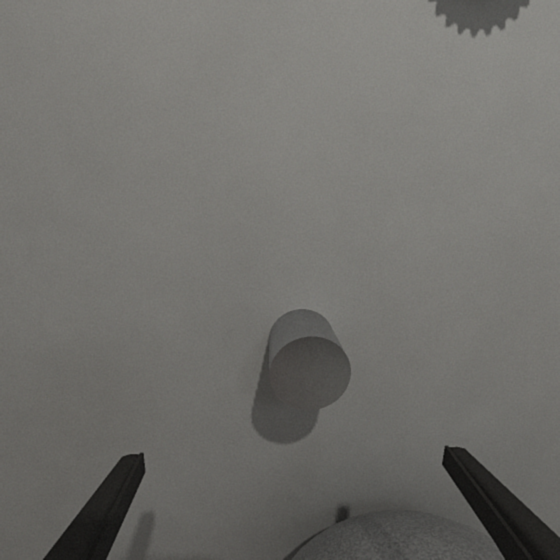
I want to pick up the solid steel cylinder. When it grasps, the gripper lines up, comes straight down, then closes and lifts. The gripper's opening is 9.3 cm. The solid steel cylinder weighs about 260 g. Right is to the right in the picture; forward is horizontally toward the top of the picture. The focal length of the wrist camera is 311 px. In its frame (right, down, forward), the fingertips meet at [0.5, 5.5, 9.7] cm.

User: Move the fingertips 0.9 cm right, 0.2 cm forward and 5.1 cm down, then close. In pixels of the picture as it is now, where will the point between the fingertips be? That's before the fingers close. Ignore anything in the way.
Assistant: [306, 368]

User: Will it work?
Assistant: Yes.
